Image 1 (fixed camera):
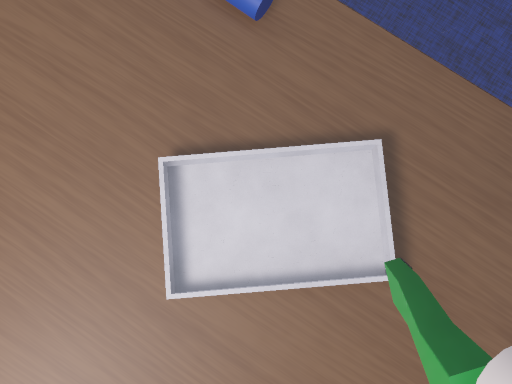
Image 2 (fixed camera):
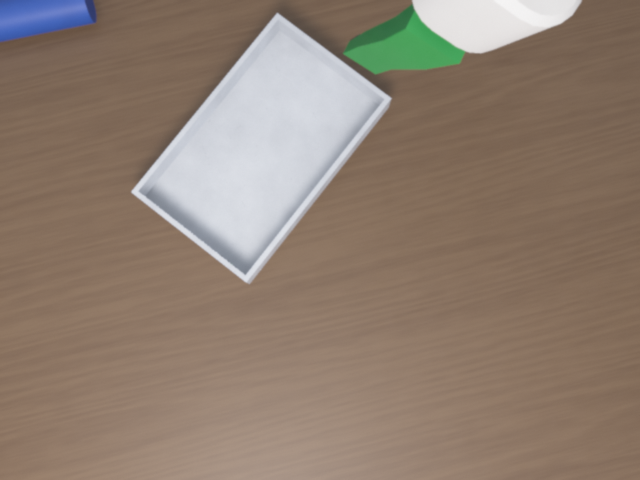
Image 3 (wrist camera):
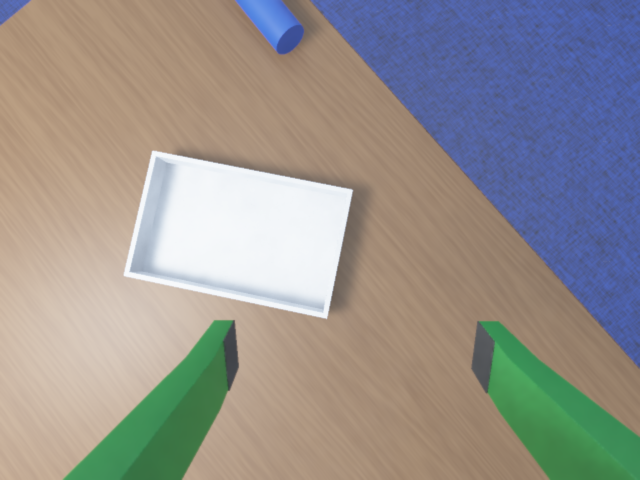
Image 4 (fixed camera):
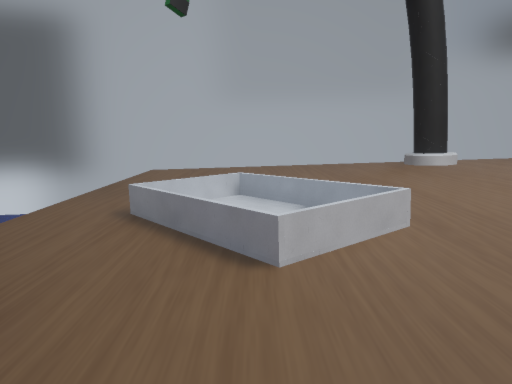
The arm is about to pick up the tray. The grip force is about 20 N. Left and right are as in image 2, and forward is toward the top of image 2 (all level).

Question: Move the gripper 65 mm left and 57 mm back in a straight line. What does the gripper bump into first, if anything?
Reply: Nothing
